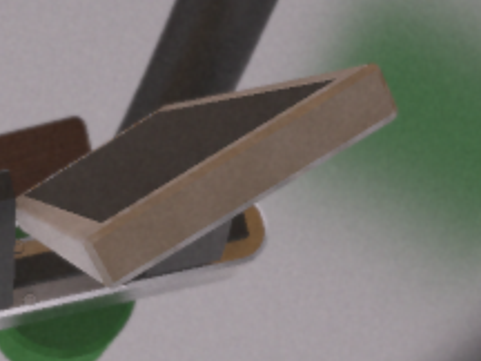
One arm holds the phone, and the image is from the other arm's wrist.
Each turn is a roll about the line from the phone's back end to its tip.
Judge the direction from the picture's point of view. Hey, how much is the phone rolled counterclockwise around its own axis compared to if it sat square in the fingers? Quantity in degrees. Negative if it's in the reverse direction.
19
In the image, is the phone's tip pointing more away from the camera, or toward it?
toward
